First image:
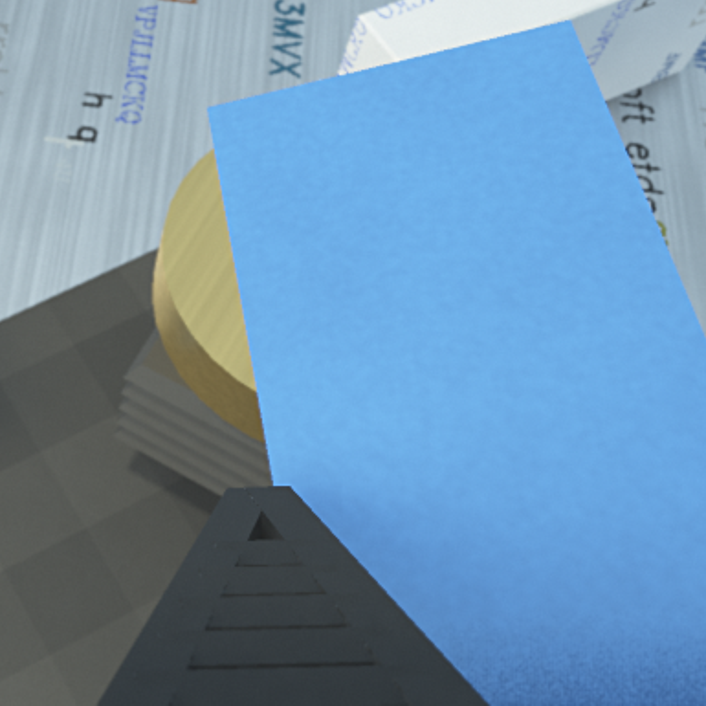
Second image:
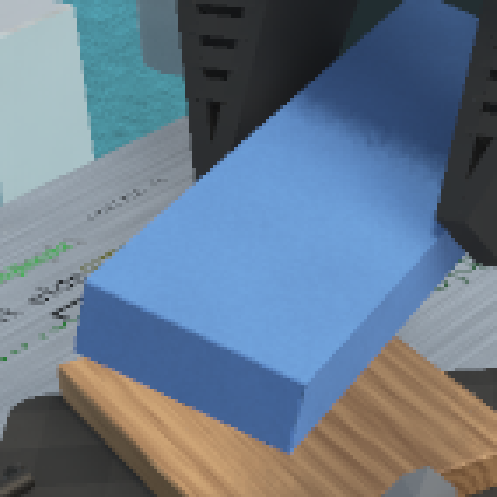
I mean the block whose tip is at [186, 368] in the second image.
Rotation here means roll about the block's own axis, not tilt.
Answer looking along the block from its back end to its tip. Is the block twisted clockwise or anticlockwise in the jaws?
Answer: anticlockwise
